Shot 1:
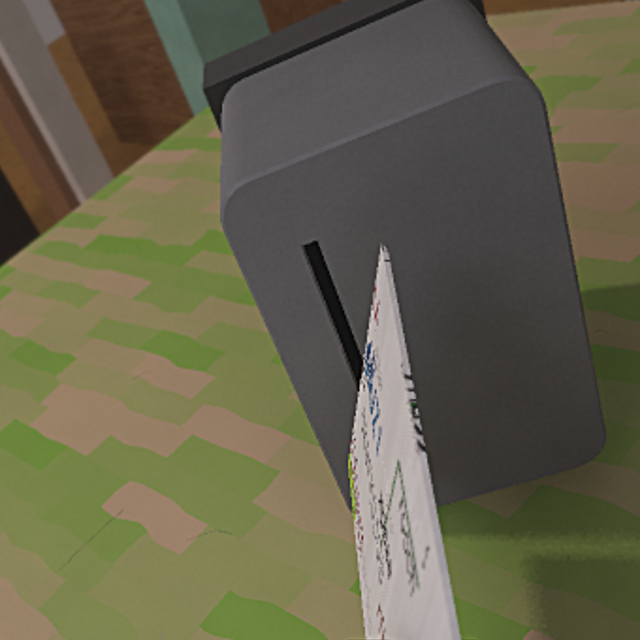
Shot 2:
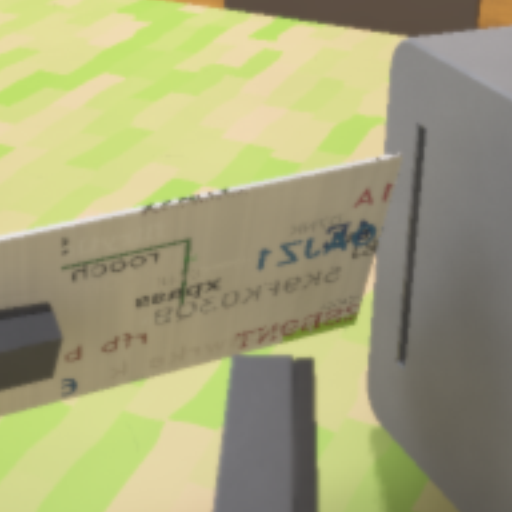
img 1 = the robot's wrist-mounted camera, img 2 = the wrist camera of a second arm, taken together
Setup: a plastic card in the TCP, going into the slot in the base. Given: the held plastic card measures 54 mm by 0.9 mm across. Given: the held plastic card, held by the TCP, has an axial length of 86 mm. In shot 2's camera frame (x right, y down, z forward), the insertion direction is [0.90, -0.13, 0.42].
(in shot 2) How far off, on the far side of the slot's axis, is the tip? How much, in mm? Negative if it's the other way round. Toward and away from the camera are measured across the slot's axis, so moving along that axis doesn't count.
-4
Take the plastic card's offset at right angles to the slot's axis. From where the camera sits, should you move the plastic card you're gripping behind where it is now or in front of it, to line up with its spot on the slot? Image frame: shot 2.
Behind
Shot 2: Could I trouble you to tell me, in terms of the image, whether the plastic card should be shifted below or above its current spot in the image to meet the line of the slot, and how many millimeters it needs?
Below, 3 mm
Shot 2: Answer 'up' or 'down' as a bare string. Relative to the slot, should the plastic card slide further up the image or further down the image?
down
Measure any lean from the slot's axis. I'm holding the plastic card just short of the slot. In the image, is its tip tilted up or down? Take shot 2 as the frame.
Up
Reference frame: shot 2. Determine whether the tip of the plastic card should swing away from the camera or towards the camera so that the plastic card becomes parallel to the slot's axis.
away
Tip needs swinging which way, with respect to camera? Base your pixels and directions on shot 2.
Away from the camera.
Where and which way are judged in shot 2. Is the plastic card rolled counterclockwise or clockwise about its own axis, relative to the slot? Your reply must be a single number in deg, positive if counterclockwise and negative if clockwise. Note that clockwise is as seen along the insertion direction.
-23
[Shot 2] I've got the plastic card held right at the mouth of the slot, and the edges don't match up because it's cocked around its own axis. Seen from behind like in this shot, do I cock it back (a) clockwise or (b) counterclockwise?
b
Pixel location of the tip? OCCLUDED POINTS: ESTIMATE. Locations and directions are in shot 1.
(365, 365)
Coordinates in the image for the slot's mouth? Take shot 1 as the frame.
(354, 359)
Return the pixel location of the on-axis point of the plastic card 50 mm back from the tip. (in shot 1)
(392, 570)
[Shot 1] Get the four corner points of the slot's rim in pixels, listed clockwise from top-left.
(303, 247), (317, 241), (398, 453), (386, 457)
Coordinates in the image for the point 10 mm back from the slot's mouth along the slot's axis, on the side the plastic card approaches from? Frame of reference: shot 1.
(360, 387)
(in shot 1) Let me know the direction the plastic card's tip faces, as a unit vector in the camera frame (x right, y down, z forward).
[0.03, -0.72, 0.70]
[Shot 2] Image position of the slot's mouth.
(410, 251)
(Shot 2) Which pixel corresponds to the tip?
(377, 244)
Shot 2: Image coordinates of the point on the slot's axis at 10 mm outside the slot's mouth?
(368, 259)
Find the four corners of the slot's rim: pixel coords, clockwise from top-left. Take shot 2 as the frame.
(417, 125), (424, 129), (403, 368), (397, 361)
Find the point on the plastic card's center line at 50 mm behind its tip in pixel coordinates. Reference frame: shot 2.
(140, 300)
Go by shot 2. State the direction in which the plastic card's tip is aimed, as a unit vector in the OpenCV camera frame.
[0.92, -0.18, 0.34]
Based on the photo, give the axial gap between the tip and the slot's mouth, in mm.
10 mm
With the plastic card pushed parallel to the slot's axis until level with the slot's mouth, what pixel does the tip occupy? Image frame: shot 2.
(418, 236)
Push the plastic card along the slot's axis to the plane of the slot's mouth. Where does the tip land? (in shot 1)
(359, 337)
